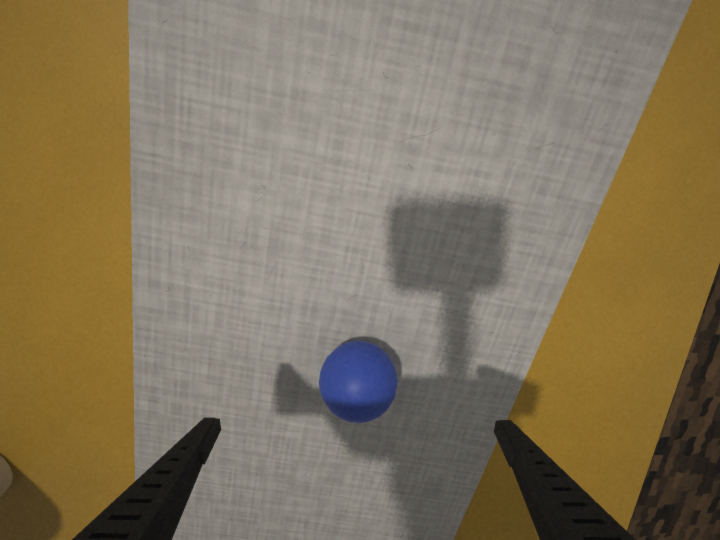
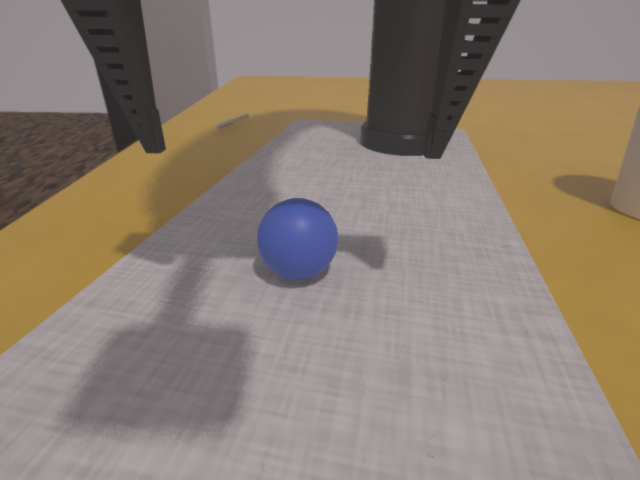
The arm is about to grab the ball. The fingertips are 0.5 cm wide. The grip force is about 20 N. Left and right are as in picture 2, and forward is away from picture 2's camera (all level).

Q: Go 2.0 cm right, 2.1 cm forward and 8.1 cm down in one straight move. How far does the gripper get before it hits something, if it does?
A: About 7.2 cm
